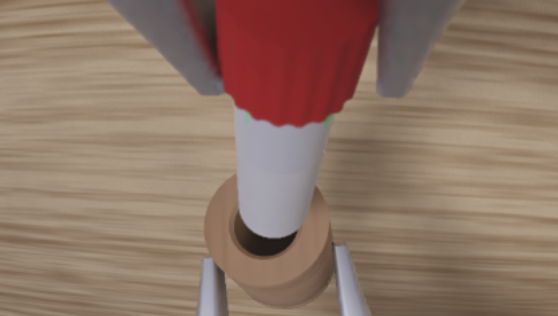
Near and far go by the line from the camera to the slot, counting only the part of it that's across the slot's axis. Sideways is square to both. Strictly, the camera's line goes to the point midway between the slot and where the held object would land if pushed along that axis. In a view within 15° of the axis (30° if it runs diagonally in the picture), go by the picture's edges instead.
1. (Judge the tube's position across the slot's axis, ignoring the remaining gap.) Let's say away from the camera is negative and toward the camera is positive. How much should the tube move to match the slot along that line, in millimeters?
-2.4 mm

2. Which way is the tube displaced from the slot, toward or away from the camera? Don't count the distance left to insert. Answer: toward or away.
toward

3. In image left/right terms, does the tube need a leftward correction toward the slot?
Yes

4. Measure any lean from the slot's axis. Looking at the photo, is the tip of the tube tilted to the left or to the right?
To the left.

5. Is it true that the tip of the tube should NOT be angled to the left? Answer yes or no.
yes
